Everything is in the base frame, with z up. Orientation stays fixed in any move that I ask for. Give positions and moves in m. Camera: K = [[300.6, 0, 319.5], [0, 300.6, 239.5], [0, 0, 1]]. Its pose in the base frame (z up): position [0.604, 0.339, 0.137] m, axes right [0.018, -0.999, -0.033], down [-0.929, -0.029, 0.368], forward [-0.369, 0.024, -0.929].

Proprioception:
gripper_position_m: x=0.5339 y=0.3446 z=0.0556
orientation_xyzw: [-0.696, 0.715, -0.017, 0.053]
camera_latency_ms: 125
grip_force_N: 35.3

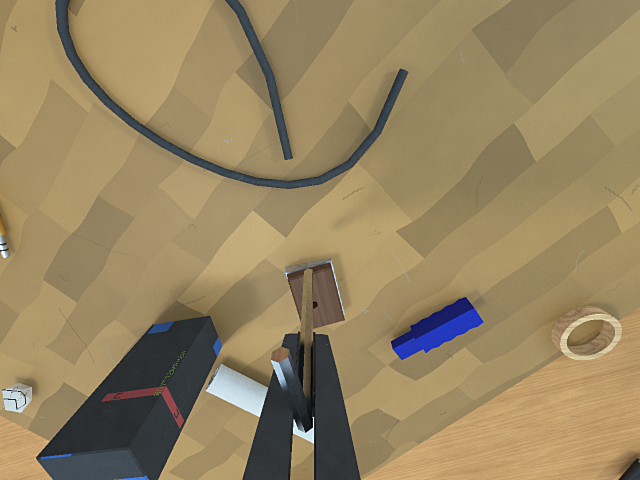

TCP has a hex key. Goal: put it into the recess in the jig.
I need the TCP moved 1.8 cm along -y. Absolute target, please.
x=0.5339 y=0.3266 z=0.0556
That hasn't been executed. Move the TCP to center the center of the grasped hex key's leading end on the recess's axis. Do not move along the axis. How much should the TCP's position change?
x=-0.0291 y=-0.0044 z=0.0005
